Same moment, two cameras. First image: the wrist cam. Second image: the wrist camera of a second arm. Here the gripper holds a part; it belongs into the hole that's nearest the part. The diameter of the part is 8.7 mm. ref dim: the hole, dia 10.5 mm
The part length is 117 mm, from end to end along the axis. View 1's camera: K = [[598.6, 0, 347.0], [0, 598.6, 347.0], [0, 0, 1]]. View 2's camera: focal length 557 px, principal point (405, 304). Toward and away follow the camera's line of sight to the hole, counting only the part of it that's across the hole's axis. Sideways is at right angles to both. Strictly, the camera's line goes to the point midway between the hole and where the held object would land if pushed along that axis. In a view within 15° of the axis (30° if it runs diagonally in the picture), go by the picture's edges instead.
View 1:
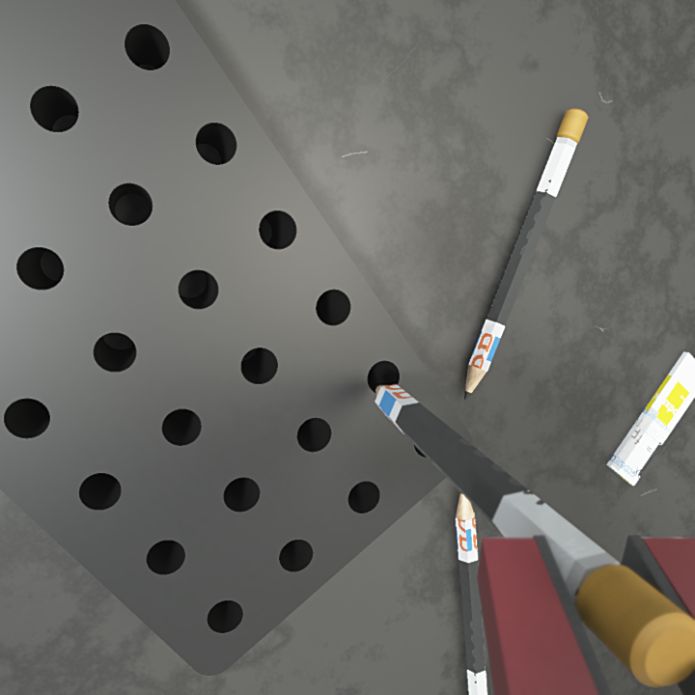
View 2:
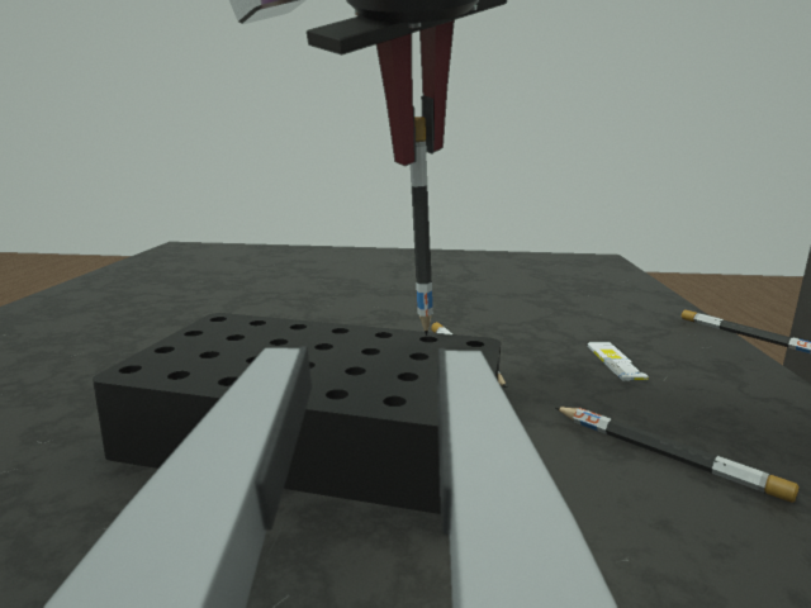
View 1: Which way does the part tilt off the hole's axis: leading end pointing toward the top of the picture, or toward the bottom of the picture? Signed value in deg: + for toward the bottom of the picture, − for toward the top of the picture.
-3
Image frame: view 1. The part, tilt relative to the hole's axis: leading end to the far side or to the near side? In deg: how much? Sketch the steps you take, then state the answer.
If it were straight, the part would be seen about 25° from end-on
It's seen about 21° from end-on
Its rear end leans 25 - 21 = 4° to the near side, so its leading end points to the far side
Answer: 4 deg to the far side
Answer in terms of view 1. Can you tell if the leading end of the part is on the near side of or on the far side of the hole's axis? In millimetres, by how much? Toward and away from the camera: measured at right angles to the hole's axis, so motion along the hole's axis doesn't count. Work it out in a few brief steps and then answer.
View 1: leading end at (377, 387), hole at (383, 377)
View 2: leading end at (426, 335), hole at (428, 339)
Let g be the gap along the axis, d the offset away from view 1's camera, and s the offset downward in view 1
s ≈ 3.4 mm
In view 1 it looks -0.2 mm out along the axis: 0.43 g + 0.9 d - 0.02 s = -0.2
In view 2 it looks 2.3 mm out along the axis: 0.94 g + 0.07 d - 0.34 s = 2.3
Solving: g = 3.8 mm, d = -2.0 mm
Answer: 2.0 mm to the near side
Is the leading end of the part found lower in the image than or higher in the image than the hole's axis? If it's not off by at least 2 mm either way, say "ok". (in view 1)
Lower
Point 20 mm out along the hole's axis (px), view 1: (411, 393)
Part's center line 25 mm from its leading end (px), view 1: (403, 410)
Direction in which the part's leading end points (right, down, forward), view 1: [-0.21, -0.18, 0.96]
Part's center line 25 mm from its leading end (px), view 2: (424, 293)
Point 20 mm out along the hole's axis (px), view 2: (429, 306)
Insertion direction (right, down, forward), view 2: [-0.02, 0.96, 0.29]
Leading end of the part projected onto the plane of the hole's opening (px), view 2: (426, 341)
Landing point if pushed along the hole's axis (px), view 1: (372, 384)
